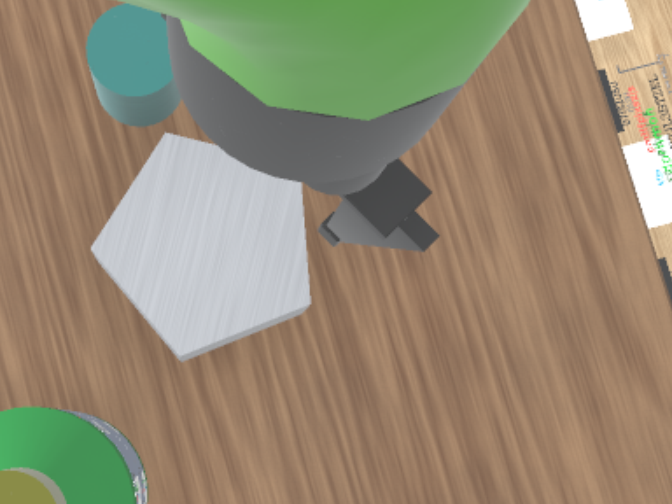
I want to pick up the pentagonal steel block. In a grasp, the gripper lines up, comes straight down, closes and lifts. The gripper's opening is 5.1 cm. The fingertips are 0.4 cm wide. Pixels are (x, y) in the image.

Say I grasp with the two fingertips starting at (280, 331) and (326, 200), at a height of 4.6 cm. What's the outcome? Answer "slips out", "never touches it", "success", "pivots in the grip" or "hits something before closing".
never touches it
